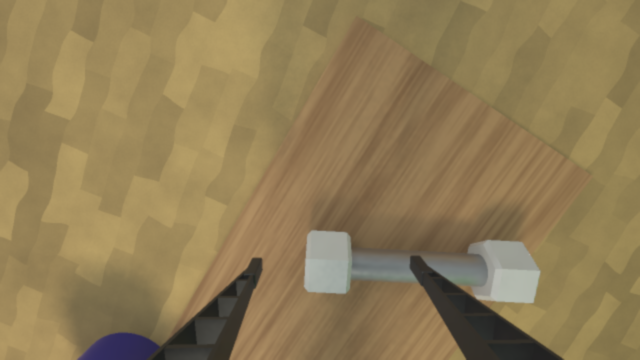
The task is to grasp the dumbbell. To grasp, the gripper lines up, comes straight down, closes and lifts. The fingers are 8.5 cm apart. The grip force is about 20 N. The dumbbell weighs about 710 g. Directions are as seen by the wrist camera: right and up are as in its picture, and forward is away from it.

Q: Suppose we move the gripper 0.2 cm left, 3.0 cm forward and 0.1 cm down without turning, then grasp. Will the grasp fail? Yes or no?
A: Yes
